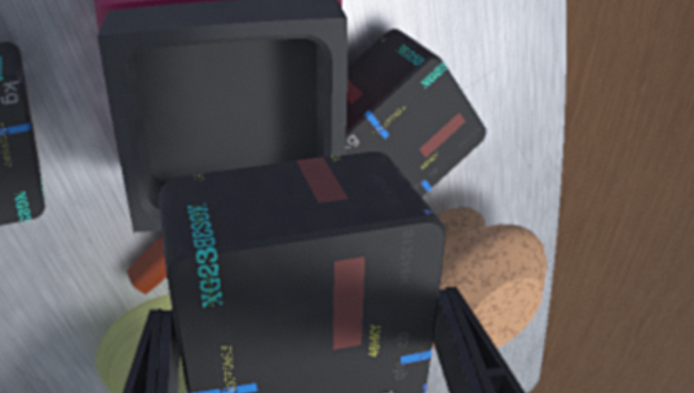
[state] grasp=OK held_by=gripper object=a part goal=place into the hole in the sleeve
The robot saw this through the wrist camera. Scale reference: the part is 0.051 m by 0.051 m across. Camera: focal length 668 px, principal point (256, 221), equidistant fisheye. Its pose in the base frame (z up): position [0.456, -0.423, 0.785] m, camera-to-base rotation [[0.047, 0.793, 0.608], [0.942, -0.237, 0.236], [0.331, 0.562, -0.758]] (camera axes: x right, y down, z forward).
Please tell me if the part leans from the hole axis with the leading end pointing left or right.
left
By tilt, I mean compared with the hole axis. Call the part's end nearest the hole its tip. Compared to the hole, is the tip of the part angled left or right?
Left.
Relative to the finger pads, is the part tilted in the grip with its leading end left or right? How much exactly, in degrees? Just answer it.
7 degrees left
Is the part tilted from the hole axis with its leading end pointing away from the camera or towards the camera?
away
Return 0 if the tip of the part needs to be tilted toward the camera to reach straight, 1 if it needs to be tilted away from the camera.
0
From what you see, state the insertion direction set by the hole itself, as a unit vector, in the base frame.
[0.00, 0.28, -0.96]
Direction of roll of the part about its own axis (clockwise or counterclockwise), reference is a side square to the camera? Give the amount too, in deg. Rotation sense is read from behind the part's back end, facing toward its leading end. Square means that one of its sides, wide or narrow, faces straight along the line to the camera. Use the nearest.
15 degrees clockwise
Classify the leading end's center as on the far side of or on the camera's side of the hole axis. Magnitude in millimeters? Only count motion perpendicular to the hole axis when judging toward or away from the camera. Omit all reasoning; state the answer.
6 mm to the far side
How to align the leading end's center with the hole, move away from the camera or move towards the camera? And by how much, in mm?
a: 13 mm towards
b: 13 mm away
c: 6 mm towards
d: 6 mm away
c
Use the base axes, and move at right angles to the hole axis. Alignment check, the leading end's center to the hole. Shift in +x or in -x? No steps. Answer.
-x
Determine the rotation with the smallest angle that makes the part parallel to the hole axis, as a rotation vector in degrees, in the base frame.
[7, 6, 2]
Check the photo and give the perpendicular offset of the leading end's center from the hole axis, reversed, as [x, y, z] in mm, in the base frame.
[-6.2, -10.1, -3.0]
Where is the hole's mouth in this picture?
(230, 133)
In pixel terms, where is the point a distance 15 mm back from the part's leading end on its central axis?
(297, 301)
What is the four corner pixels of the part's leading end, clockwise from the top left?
(160, 181), (389, 151), (380, 327), (188, 359)
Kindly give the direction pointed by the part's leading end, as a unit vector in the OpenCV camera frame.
[-0.17, -0.50, 0.85]
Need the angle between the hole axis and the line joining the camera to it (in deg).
30
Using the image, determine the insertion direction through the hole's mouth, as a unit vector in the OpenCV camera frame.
[-0.05, -0.61, 0.79]
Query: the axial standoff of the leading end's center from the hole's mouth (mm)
49
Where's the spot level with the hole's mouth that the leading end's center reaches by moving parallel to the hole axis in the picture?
(268, 149)
